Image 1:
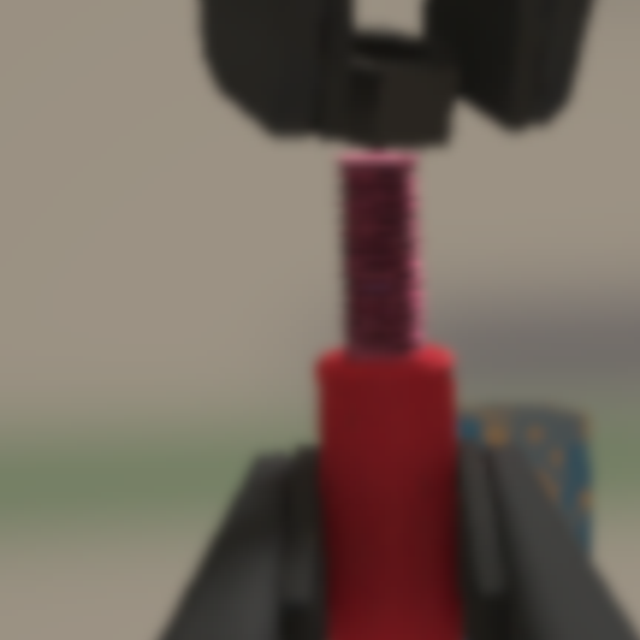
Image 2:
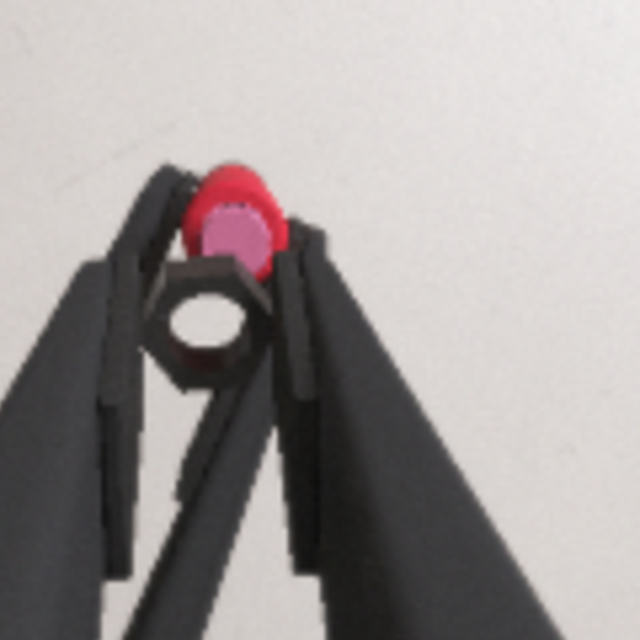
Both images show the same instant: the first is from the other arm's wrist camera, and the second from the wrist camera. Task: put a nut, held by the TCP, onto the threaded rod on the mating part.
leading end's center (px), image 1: (373, 127)
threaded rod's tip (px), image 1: (376, 156)
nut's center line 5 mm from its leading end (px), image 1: (382, 49)
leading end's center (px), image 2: (206, 310)
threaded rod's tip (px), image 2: (235, 244)
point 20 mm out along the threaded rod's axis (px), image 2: (236, 263)
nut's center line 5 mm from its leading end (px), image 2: (208, 333)
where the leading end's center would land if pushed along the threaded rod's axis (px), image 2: (206, 307)
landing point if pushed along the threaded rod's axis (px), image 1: (375, 164)

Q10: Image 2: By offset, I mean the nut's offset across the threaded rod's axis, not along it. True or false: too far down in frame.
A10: True

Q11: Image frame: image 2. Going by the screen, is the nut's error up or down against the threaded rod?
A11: The error is down on the screen.

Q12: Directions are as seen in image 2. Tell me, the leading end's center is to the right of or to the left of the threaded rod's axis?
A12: left

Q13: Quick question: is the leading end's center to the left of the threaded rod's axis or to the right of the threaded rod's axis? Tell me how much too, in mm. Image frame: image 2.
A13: left, 2.3 mm

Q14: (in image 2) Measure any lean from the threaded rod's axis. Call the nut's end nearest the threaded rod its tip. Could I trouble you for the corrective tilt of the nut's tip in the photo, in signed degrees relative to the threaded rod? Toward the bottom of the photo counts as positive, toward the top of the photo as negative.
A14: +15°

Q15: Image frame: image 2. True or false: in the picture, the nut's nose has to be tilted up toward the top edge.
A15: False
